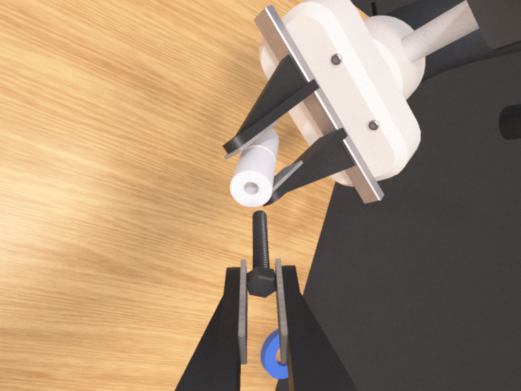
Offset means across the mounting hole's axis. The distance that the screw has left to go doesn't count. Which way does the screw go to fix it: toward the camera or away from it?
Toward the camera, 2.7 mm.
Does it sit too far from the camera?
Yes.
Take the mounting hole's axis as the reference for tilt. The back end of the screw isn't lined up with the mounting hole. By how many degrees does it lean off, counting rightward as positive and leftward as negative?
+7°
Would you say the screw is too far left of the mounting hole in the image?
No
